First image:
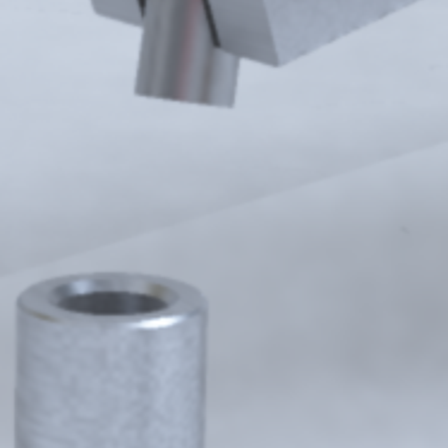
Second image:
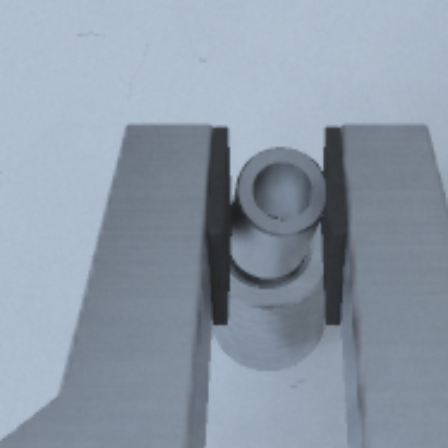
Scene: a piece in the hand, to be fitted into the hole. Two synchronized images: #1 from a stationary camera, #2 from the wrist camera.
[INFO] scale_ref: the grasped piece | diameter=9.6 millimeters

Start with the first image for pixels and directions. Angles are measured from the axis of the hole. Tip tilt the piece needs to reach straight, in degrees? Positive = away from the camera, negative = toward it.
+11°
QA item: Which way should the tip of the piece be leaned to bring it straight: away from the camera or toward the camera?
The tip should be leaned 11° away from the camera.
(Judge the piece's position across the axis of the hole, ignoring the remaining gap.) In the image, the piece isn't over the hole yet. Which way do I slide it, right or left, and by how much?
Left, 6.3 mm
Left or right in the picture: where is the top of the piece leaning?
Right
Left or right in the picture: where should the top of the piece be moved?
Left
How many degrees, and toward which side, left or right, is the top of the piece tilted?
7 degrees, right
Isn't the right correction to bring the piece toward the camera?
Yes
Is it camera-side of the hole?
No.
